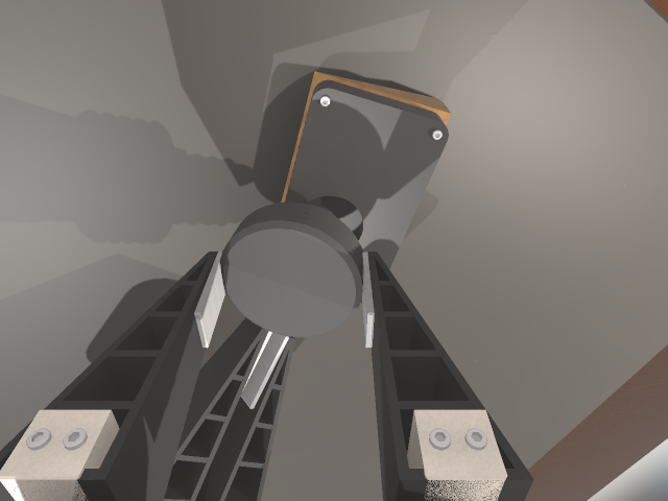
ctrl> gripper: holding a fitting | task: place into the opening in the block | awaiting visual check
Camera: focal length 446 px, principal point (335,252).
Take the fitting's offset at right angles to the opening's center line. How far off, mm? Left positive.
8 mm
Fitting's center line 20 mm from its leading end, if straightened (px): (309,250)
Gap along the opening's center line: 4 mm
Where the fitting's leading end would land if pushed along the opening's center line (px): (312,222)
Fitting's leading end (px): (311,227)
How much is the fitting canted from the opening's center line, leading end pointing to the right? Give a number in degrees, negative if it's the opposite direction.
+9
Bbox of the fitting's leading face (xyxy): [285, 202, 338, 250]
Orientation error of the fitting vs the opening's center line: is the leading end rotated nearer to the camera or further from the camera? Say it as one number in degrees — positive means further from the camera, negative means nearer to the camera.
-1
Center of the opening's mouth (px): (329,226)
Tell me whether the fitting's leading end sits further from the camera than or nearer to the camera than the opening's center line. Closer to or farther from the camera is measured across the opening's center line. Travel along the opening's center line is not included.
Nearer
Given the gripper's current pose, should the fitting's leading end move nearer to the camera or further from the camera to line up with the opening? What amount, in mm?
2 mm further
